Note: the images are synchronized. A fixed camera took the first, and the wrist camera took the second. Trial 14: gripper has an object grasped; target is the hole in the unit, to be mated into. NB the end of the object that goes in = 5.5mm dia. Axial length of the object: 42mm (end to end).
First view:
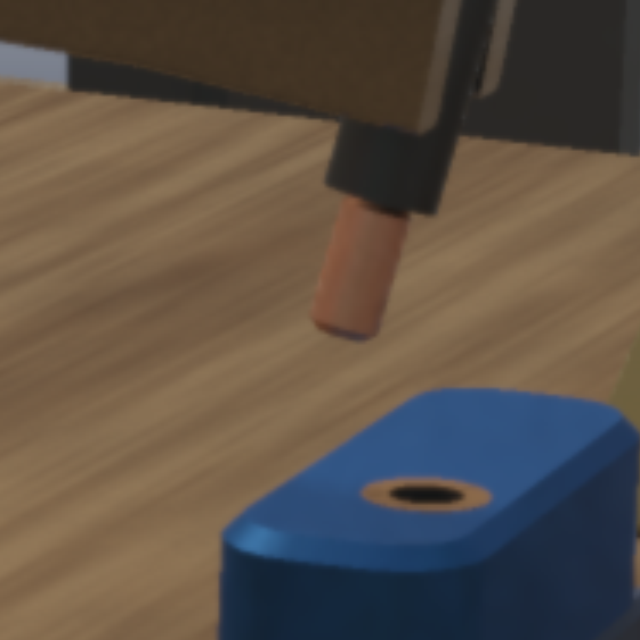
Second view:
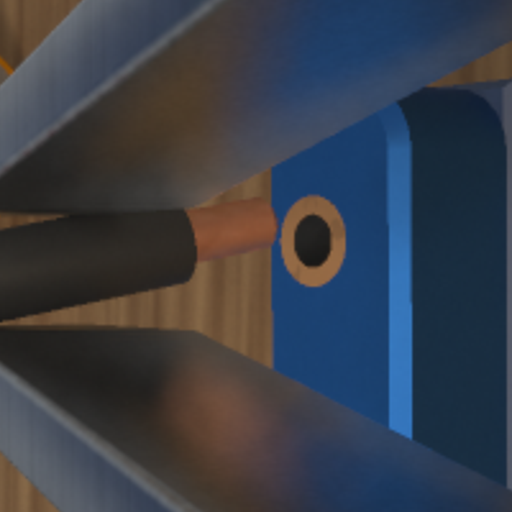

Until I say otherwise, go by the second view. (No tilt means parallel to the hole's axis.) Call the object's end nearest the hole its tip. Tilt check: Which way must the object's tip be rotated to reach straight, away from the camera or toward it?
The tip must be rotated 11° away from the camera.

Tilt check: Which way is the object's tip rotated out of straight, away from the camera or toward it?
The tip is rotated 11° toward the camera.

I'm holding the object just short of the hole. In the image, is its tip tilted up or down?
Up

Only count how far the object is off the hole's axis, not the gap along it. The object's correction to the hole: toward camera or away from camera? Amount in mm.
Away from camera, 6.7 mm.

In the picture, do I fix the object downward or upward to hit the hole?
Fix it downward in the picture.
